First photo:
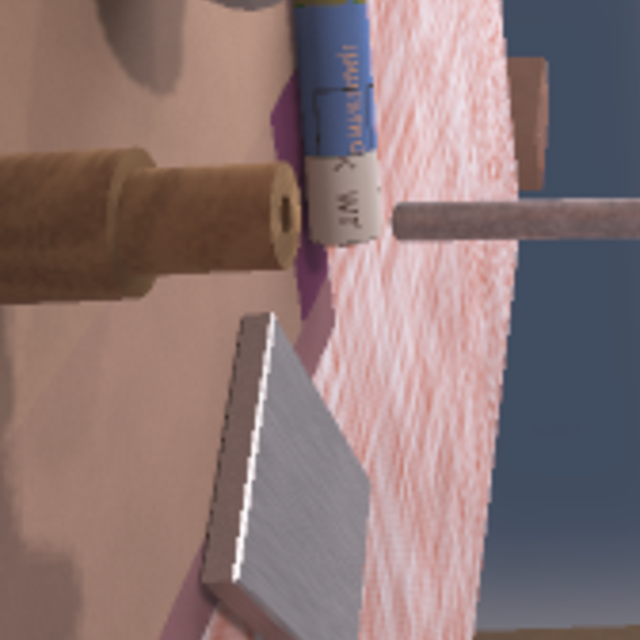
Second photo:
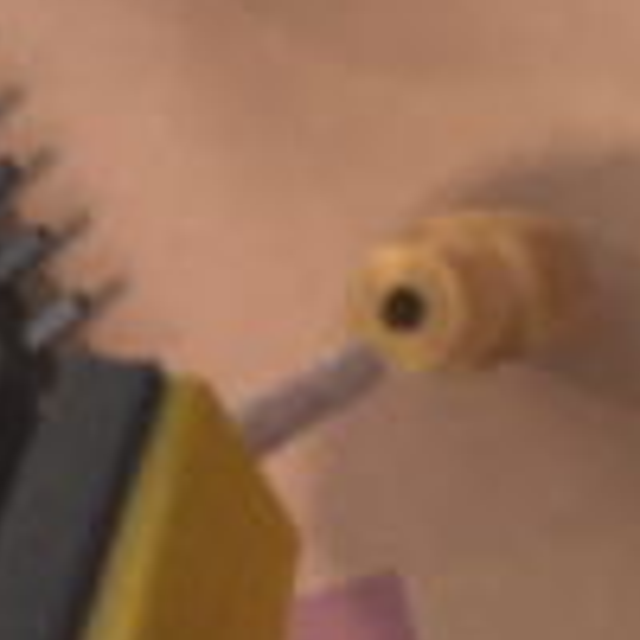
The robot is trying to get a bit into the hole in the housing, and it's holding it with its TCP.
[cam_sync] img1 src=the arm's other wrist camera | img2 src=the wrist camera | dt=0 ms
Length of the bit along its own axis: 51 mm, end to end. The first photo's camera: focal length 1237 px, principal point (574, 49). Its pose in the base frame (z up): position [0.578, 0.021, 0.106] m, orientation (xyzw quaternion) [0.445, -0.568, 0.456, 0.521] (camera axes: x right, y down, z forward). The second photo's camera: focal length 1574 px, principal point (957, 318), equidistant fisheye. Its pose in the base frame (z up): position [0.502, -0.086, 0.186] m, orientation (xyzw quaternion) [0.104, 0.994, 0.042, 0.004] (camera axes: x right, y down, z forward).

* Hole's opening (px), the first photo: (286, 215)
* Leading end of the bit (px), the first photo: (395, 222)
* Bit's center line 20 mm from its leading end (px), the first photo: (621, 217)
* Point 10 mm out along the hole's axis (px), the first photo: (395, 209)
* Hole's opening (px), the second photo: (402, 309)
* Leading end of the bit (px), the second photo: (362, 366)
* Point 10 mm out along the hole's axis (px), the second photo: (353, 321)
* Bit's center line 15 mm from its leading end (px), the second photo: (277, 417)
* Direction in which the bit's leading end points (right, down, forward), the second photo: [-0.02, -0.17, 0.99]
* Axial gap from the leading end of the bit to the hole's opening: 10.6 mm
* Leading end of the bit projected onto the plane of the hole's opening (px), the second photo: (413, 350)
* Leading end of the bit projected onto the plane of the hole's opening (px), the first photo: (277, 228)
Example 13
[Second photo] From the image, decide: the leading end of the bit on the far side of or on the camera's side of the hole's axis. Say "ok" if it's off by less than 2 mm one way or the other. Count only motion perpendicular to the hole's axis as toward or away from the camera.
ok
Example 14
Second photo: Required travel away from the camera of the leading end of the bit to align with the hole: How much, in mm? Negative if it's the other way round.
0.0
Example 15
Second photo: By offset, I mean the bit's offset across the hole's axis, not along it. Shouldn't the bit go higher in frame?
Yes
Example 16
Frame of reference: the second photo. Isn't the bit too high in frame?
No
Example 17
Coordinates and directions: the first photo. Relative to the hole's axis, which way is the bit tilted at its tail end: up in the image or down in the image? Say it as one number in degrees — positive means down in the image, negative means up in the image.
2
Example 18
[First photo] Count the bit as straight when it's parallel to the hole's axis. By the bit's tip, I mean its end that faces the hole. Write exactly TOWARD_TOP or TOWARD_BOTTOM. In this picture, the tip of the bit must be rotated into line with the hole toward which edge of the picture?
TOWARD_BOTTOM
